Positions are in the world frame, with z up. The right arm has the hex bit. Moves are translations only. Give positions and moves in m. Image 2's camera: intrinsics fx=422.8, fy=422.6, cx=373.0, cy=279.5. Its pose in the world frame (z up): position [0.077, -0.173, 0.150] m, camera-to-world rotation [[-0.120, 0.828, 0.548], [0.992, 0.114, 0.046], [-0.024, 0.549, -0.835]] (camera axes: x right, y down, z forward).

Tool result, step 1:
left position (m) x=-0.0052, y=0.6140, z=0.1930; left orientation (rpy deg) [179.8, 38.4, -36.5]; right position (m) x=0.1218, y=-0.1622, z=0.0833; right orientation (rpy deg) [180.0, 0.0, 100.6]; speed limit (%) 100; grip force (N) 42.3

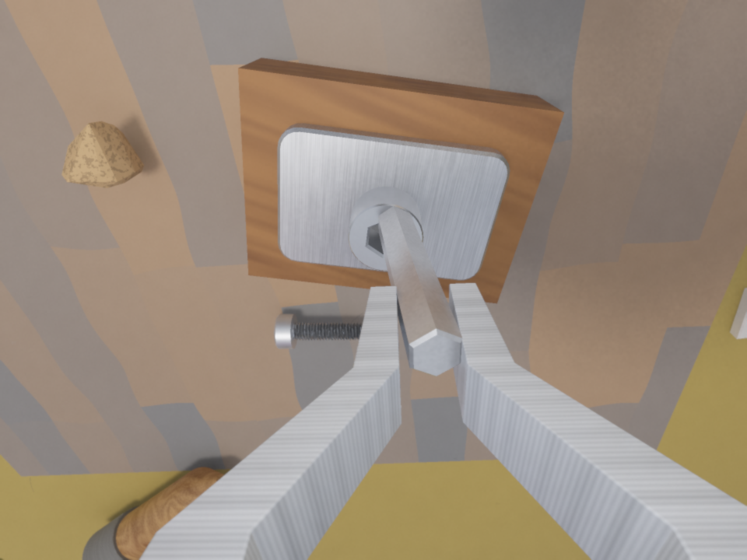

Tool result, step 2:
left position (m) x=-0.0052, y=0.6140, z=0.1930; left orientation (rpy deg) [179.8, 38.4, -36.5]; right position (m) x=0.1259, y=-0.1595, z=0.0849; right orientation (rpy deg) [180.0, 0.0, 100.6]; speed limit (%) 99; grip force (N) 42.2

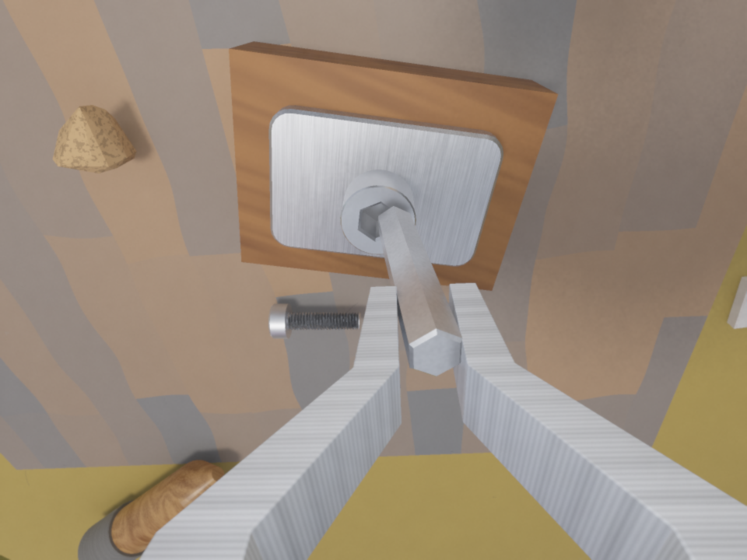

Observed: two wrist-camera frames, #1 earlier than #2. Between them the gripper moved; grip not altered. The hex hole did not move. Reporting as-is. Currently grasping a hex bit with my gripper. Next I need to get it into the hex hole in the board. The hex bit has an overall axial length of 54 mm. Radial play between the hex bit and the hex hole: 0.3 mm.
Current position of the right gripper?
x=0.1259, y=-0.1595, z=0.0849
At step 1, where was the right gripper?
x=0.1218, y=-0.1622, z=0.0833
